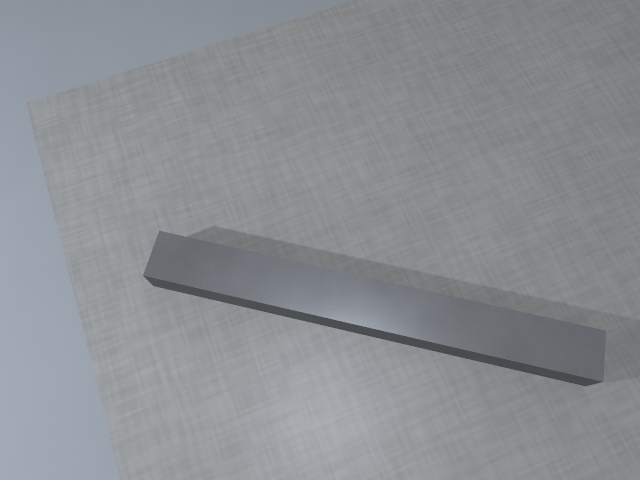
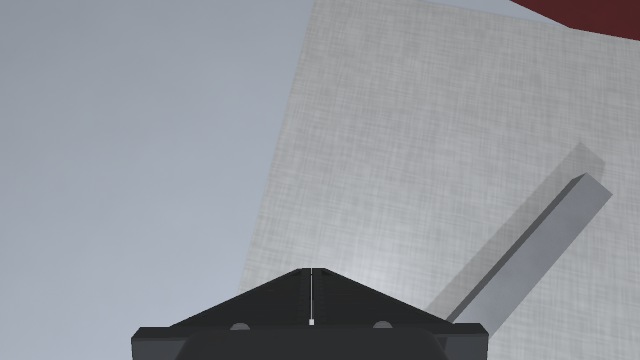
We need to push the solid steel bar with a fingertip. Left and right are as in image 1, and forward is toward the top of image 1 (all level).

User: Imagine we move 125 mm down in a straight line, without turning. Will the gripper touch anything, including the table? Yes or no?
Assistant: No
